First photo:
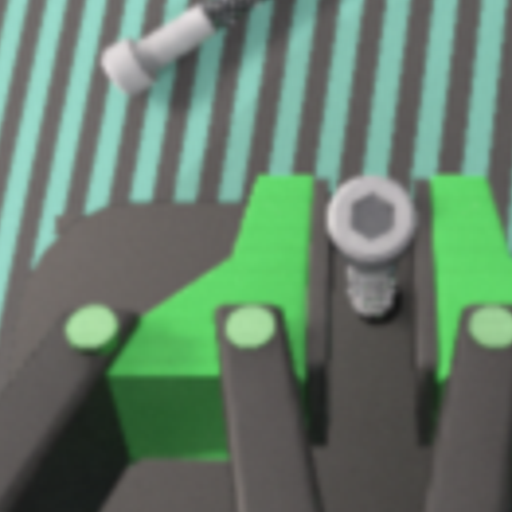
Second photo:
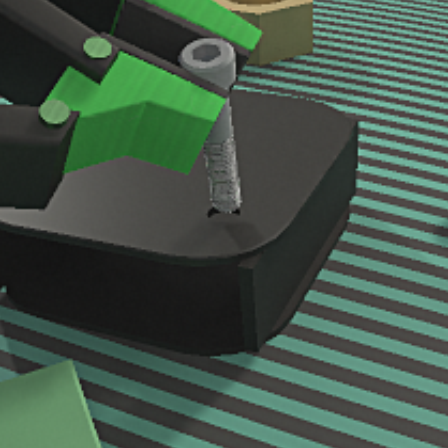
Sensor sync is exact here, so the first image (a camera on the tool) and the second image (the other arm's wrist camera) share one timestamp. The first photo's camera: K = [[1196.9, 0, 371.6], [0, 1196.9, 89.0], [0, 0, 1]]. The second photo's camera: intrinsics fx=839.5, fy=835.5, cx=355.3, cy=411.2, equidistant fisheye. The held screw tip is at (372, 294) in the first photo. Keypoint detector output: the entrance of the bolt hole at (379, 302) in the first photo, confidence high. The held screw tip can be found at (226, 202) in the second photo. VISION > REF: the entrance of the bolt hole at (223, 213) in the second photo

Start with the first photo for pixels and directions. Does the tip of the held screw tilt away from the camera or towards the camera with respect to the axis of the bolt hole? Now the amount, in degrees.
13 deg away
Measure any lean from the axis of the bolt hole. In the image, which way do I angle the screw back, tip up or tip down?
Tip up
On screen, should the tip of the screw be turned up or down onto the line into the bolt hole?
up
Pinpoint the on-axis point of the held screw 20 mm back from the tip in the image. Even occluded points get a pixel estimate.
(372, 259)
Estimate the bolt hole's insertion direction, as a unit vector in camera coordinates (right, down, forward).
[0.28, 0.28, 0.92]
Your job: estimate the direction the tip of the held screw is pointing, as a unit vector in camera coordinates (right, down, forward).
[0.00, 0.37, 0.93]
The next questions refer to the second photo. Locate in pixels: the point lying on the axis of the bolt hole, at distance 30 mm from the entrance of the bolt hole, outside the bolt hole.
(213, 80)
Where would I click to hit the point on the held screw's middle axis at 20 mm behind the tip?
(217, 133)
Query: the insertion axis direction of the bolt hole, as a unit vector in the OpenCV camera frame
[-0.03, 0.68, 0.73]
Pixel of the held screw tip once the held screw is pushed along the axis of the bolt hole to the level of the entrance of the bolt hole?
(227, 212)
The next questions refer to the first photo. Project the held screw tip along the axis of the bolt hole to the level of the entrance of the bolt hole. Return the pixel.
(377, 296)
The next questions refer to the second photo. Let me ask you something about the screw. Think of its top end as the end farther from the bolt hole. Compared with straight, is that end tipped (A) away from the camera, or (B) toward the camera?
B
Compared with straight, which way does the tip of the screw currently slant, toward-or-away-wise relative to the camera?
Away from the camera
